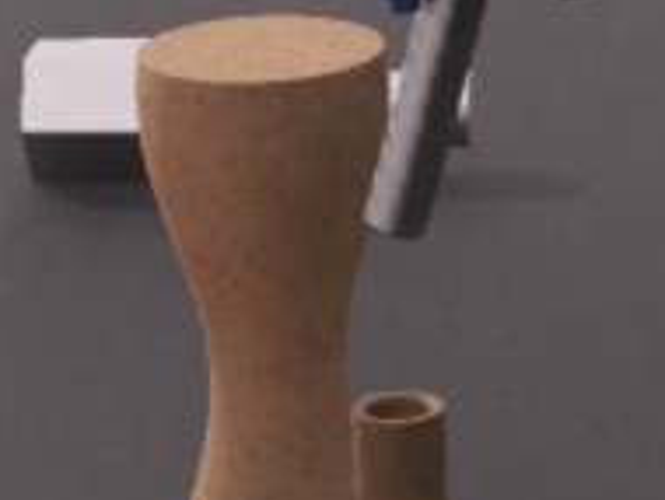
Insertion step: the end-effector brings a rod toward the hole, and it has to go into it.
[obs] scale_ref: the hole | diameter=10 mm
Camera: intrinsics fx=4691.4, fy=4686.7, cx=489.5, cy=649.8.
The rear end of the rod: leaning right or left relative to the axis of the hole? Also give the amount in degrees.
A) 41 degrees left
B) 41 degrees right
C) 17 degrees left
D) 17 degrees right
D

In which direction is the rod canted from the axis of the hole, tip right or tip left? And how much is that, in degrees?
17 degrees left

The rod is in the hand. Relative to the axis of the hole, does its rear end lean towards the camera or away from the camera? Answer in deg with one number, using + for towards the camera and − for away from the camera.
-1
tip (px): (393, 231)
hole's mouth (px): (398, 407)
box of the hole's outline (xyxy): [364, 395, 432, 418]
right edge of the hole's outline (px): (432, 405)
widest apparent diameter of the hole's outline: 68 px
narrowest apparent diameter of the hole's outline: 23 px
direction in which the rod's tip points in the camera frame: [-0.25, 0.91, 0.34]
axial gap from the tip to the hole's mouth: 28 mm
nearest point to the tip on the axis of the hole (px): (390, 227)
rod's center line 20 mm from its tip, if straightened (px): (387, 97)
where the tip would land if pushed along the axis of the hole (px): (401, 410)
